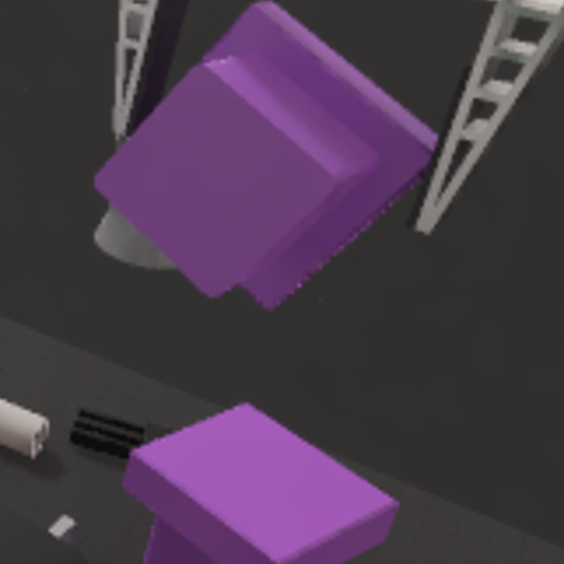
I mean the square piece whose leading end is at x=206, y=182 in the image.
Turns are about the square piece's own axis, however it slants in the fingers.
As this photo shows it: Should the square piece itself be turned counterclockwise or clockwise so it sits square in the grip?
counterclockwise
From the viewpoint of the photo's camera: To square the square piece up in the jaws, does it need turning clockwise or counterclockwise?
counterclockwise
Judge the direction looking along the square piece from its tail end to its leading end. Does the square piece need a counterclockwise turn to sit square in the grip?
no
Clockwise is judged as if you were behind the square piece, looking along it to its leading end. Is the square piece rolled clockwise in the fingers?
no
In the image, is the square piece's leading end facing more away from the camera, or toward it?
toward
